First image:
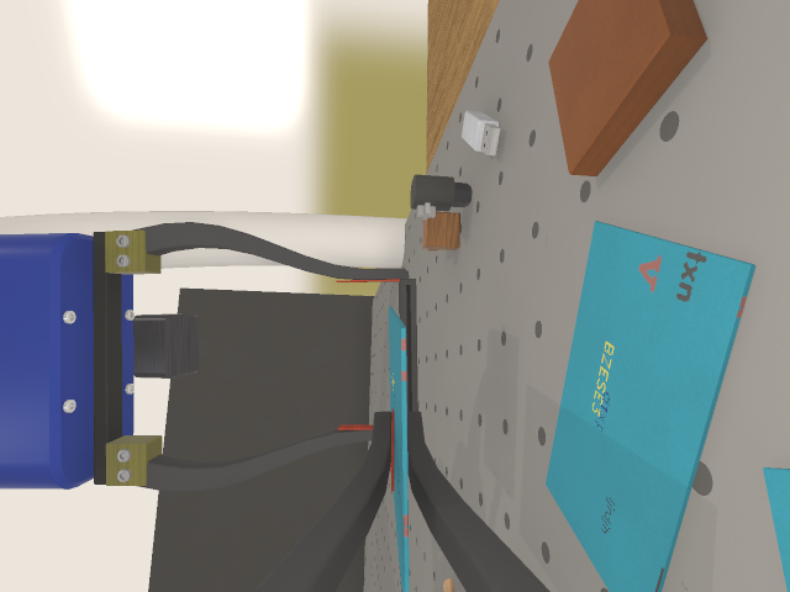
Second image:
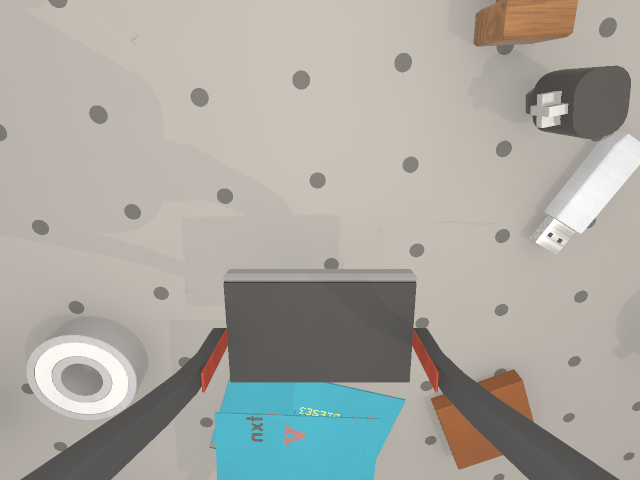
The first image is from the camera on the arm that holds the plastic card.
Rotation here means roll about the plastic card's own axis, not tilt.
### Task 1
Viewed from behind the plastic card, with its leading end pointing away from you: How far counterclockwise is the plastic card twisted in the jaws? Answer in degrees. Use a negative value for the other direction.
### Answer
0

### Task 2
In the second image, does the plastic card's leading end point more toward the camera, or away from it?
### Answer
toward

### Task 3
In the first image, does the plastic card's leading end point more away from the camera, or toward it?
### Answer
away
